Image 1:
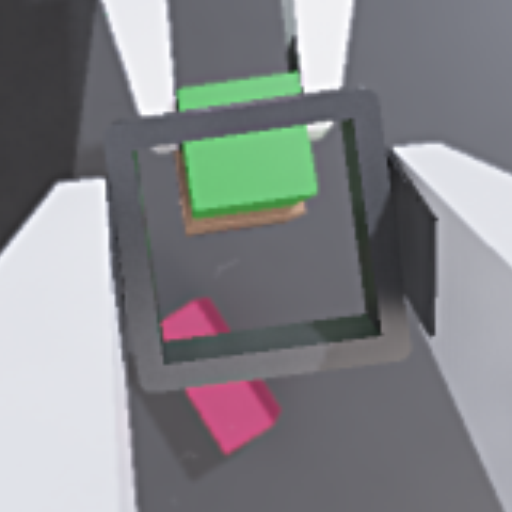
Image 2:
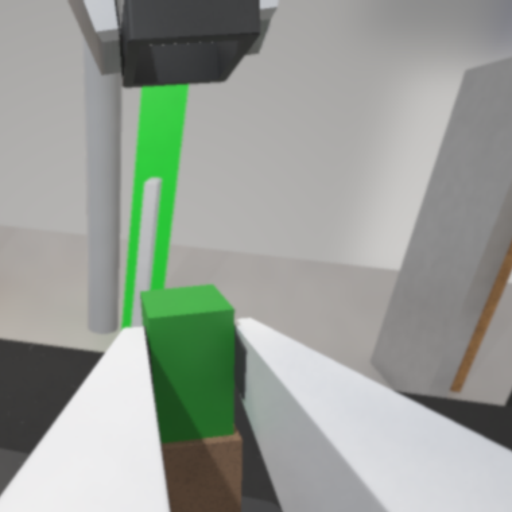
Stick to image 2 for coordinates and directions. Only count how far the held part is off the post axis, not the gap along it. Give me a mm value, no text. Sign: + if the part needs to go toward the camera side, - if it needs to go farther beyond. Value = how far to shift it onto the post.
20

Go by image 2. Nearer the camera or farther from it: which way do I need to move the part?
Nearer the camera.

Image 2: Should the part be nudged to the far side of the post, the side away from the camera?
No

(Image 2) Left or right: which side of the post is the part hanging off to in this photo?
right

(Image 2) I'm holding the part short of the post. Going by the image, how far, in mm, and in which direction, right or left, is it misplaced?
2 mm, right

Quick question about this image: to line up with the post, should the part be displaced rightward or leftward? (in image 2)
It should be displaced leftward.

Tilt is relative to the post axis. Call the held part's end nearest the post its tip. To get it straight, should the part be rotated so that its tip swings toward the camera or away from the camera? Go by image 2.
Away from the camera
